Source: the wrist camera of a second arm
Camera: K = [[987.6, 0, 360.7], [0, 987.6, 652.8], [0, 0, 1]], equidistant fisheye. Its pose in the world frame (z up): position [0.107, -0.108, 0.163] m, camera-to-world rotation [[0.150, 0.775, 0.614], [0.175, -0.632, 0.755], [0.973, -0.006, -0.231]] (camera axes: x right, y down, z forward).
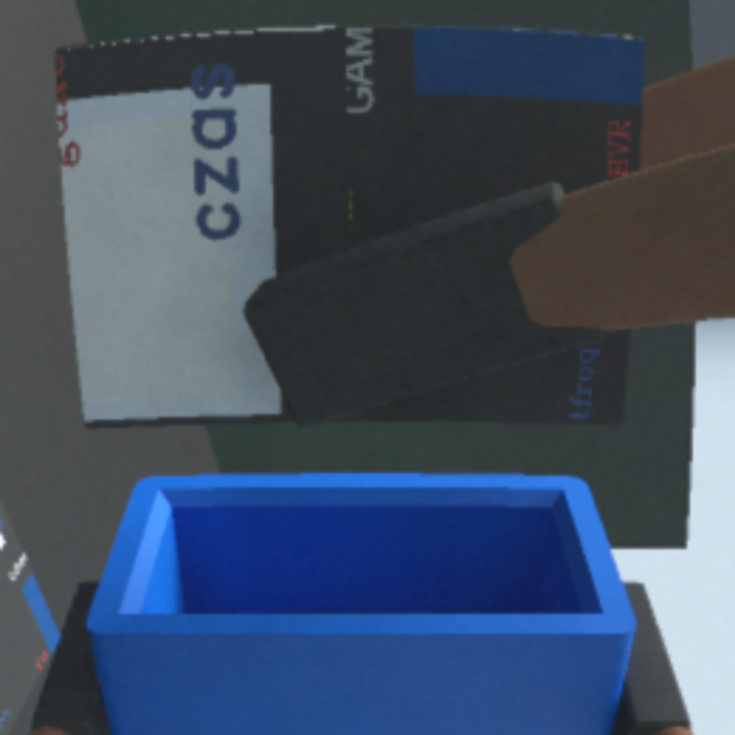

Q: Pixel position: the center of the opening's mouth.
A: [361, 543]
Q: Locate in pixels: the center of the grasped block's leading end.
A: [355, 390]
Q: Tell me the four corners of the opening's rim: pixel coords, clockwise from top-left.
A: [169, 495], [552, 495], [585, 604], [136, 604]
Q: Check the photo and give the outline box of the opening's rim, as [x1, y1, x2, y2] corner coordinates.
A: [136, 495, 585, 604]
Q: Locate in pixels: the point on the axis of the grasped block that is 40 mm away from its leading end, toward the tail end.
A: [350, 39]
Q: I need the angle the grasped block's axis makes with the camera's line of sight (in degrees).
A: 75 degrees
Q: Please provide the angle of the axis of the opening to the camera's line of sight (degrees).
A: 56 degrees
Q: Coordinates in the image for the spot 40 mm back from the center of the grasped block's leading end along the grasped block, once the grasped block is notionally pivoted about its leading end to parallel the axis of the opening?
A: [354, 38]
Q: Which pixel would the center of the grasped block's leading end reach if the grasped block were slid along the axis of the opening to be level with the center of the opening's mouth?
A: [355, 576]
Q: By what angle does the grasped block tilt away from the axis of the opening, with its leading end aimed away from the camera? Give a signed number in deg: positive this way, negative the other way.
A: -10
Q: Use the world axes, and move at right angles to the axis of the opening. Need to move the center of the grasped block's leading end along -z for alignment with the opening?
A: yes
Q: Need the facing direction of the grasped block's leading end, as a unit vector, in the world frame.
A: [0.98, -0.16, -0.11]
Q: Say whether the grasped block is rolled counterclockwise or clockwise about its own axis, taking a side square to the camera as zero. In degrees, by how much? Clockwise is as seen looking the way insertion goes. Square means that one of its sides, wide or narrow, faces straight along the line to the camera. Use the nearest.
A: clockwise, 2 degrees
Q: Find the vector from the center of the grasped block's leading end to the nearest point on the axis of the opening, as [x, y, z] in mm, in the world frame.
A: [-0.1, 7.6, -0.6]
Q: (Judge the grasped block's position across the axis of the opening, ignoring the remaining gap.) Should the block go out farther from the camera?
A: Yes
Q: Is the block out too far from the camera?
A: No
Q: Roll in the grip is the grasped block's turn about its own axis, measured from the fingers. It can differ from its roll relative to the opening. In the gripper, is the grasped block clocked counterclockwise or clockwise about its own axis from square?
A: counterclockwise
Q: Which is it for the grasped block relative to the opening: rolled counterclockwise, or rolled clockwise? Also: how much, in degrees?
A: clockwise, 1 degree
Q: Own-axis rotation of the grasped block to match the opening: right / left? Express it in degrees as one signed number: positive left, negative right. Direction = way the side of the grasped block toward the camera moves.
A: -1
